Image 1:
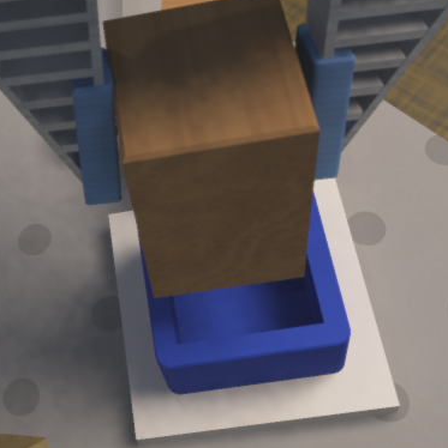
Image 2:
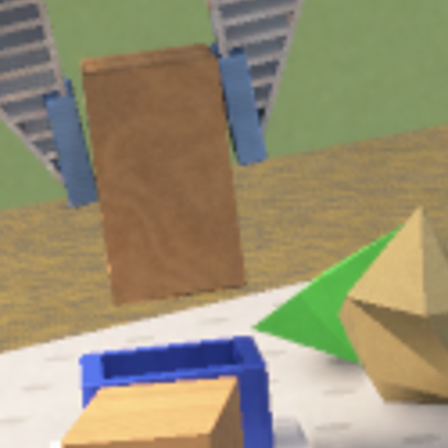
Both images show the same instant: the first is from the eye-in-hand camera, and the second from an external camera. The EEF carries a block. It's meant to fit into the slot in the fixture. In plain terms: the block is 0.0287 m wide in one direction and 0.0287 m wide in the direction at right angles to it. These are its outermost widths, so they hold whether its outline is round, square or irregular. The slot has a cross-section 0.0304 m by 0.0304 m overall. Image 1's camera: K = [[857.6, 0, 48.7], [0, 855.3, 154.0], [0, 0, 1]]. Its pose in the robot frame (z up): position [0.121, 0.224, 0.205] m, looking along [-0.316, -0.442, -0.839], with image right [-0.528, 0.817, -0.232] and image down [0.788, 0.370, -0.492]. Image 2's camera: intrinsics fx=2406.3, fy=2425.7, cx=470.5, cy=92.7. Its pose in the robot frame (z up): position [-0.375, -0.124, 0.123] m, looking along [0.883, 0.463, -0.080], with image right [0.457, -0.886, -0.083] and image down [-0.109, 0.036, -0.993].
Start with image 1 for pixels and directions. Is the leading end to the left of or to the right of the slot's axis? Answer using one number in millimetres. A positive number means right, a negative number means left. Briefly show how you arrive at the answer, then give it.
Leading end at [215, 224], slot at [235, 266]
Gap along the axis ≈ 16.8 mm
Pushed straight in, it lands at [220, 257]
Its miss has a component of 13.6 px left
Scale that way ≈ 4.68 px/mm
Offset = 13.6 / 4.68 = 2.9 mm
Answer: -2.9

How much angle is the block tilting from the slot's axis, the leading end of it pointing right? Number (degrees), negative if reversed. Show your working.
Leading end at [215, 224]
50 mm back along its center line: [202, 70]
If it were straight, that would be at [192, 87]
The difference has a component of 12.5 px right
At about 6.61 px/mm, that's 12.5 / 6.61 = 1.9 mm
Its top leans asin(1.9 / 50) = 2° that way, so its leading end points left
Answer: -2

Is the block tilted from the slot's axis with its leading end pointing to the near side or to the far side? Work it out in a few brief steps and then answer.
Leading end at [215, 224]
50 mm back along its center line: [202, 70]
If it were straight, that would be at [192, 87]
The difference has a component of 15.0 px to the far side
At about 5.33 px/mm, that's 15.0 / 5.33 = 2.8 mm
Its top leans asin(2.8 / 50) = 3° that way, so its leading end points to the near side
Answer: near side

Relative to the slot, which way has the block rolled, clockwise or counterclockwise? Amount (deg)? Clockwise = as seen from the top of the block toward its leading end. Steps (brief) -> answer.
Across its leading end, its midline runs from [148, 234] to [283, 214]
Matched to the slot, that would run from [148, 234] to [283, 214]
So it's rolled about 0°
Answer: 0°

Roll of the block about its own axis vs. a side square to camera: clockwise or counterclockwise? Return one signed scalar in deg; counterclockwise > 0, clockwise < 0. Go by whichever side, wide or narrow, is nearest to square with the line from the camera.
6
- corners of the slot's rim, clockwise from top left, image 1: [156, 216], [291, 193], [324, 323], [176, 344]
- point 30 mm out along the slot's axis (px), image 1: [227, 205]
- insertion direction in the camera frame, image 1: [0.23, 0.49, 0.84]
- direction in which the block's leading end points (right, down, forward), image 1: [0.20, 0.54, 0.82]
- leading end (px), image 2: [176, 284]
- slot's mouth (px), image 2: [170, 359]
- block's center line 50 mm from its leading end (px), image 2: [146, 59]
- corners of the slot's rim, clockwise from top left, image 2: [100, 355], [233, 340], [244, 363], [103, 379]
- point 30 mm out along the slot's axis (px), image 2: [158, 224]
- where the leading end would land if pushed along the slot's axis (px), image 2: [183, 359]
